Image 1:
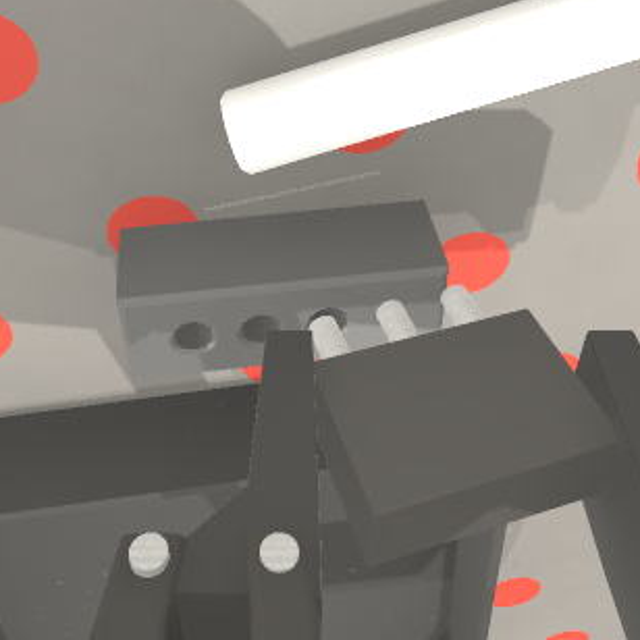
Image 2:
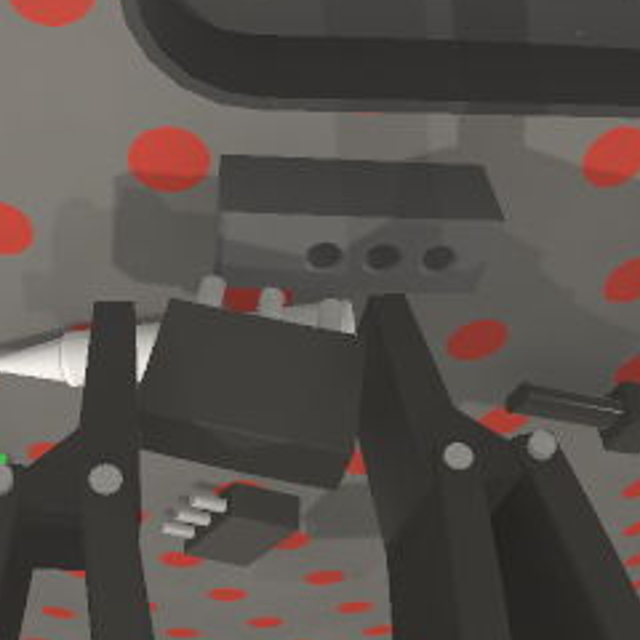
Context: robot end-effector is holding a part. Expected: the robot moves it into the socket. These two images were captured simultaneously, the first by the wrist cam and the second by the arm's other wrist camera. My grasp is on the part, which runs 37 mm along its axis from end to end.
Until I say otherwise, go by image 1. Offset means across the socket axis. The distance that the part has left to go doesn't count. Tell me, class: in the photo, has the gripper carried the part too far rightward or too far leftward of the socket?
It has carried it too far rightward.
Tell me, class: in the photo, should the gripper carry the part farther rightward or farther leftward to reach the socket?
It should carry it farther leftward.
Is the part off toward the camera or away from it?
toward
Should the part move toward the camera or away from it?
away
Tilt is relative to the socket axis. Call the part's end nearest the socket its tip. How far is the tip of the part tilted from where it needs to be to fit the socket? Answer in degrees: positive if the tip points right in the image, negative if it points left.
-10.8°
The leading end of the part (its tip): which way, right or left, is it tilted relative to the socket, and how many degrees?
Left, 10.8°
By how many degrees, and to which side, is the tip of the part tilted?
10.8° to the left
